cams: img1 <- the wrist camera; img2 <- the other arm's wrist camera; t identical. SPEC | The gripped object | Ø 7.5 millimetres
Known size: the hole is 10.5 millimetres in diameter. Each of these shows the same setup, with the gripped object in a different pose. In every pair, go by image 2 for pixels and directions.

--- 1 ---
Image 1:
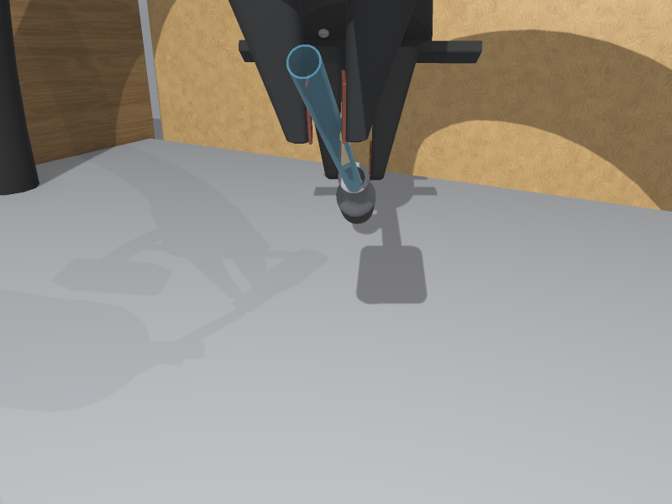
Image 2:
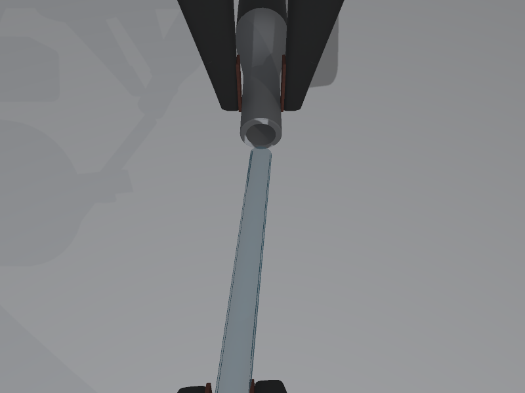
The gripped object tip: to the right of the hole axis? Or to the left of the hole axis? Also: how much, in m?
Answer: Right, 0.0001 m
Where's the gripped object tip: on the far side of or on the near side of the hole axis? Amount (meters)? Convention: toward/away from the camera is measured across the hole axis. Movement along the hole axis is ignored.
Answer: Far side, 0.0034 m
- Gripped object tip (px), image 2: (261, 154)

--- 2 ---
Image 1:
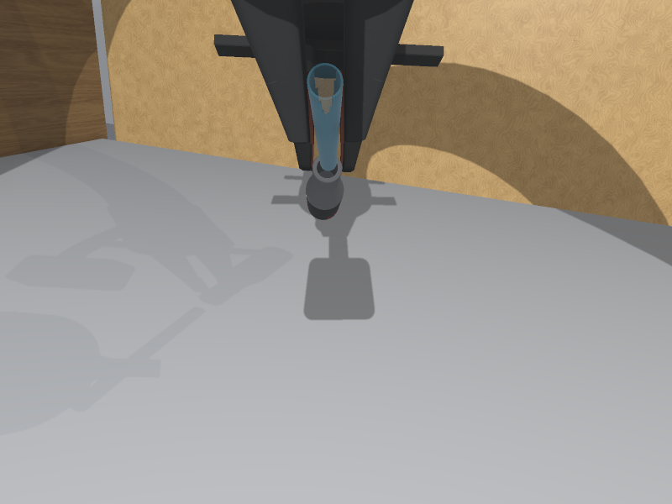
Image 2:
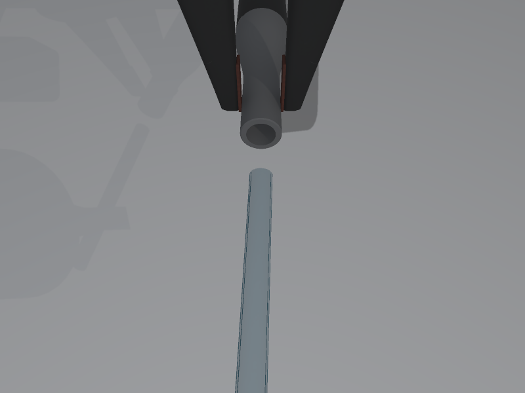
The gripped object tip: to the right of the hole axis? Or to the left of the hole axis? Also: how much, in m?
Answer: Right, 0.0001 m
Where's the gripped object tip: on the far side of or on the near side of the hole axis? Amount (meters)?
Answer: Far side, 0.0016 m
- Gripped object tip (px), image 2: (261, 174)

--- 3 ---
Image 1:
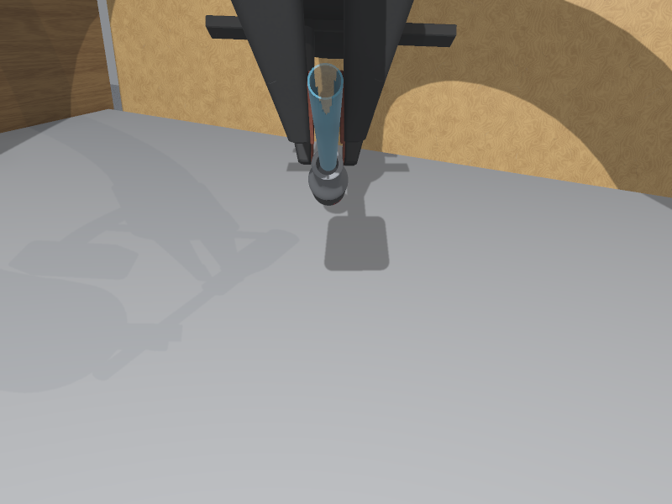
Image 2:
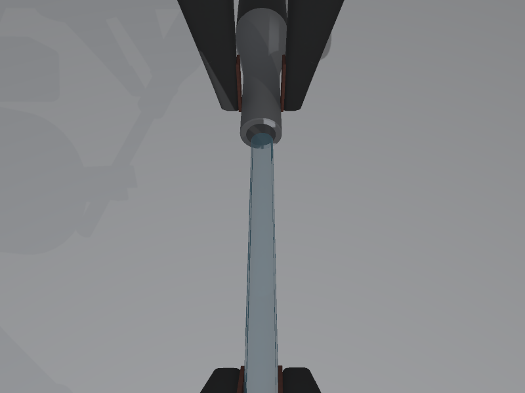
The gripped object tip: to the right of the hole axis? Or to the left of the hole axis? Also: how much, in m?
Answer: Right, 0.0004 m
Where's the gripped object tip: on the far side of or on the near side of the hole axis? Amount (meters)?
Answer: 0.0000 m
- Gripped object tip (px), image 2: (262, 140)

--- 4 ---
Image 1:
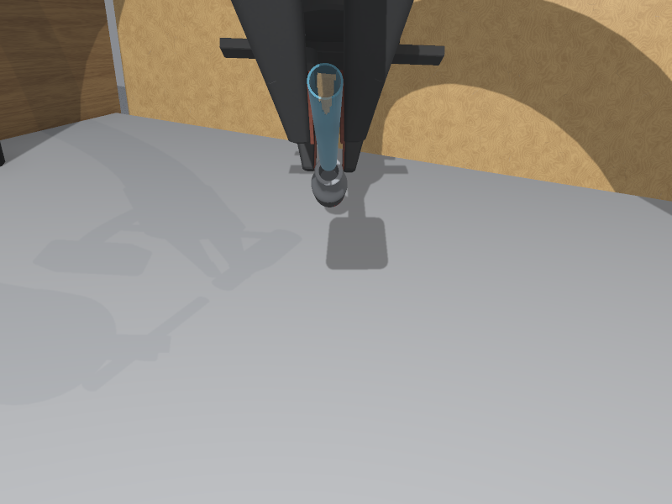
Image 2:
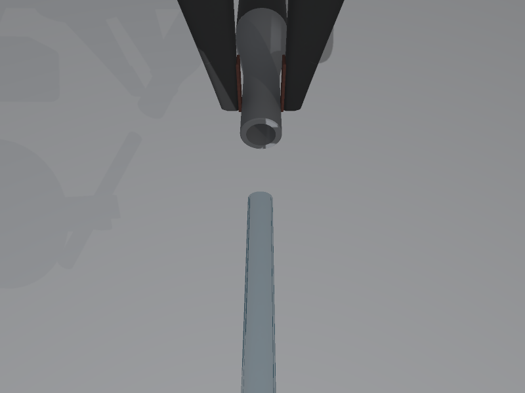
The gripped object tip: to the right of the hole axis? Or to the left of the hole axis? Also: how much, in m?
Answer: 0.0000 m
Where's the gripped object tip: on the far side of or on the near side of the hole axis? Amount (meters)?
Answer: 0.0000 m
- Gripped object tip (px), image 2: (260, 198)

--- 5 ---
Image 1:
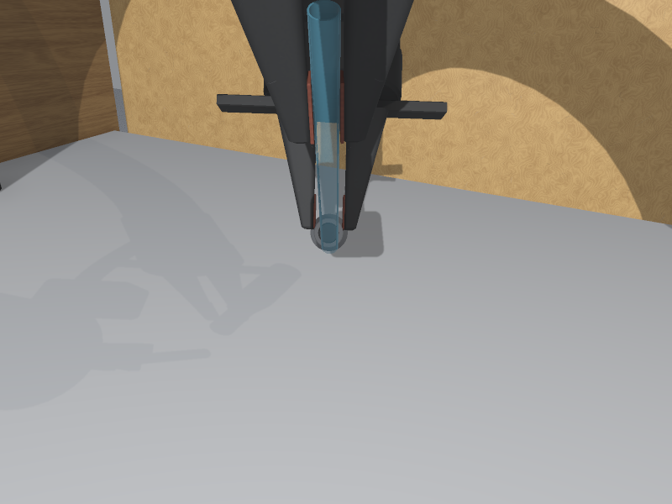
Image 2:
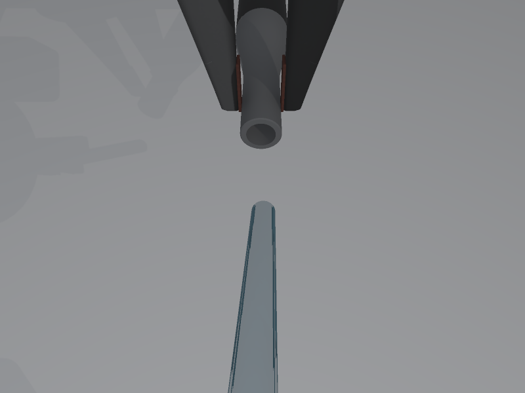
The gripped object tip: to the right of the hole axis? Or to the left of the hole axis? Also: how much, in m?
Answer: Right, 0.0010 m
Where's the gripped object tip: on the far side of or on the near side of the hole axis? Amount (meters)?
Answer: Far side, 0.0057 m
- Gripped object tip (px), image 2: (263, 211)

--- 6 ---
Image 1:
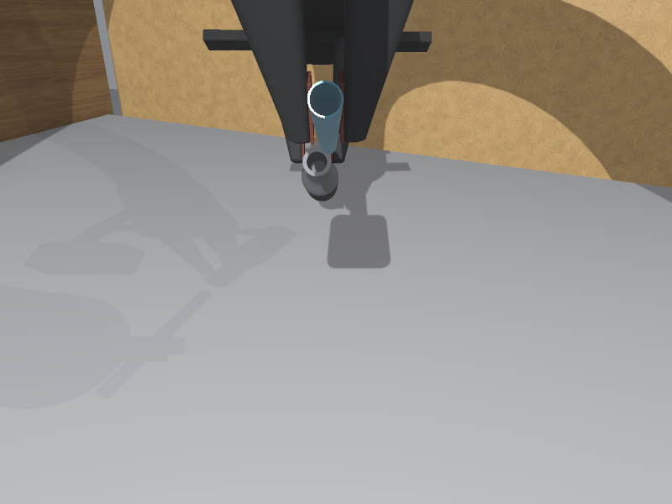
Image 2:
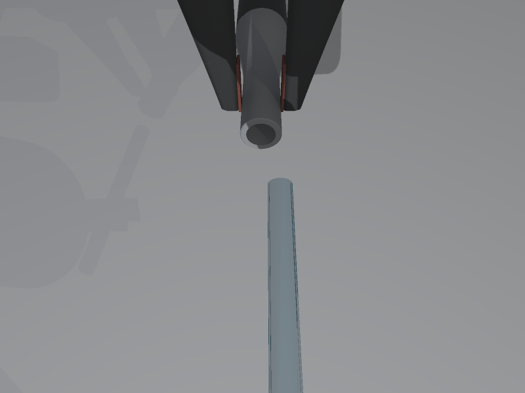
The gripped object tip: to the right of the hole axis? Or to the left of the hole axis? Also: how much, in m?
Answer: Right, 0.0060 m
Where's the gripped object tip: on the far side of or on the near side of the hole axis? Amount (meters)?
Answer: Near side, 0.0034 m
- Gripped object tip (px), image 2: (280, 184)
